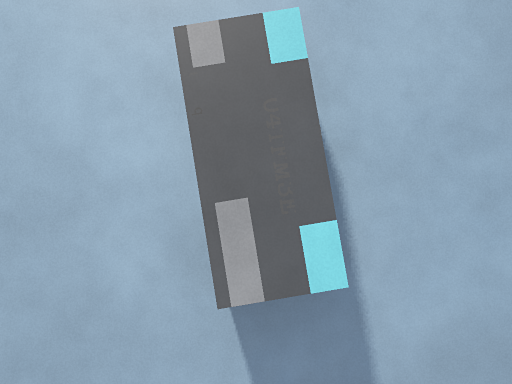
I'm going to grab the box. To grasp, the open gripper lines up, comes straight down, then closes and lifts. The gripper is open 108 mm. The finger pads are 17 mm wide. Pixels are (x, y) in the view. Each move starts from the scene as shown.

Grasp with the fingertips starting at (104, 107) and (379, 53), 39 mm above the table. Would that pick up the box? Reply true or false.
false

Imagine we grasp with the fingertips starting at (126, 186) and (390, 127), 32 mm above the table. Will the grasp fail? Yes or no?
No

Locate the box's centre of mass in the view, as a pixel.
(258, 161)
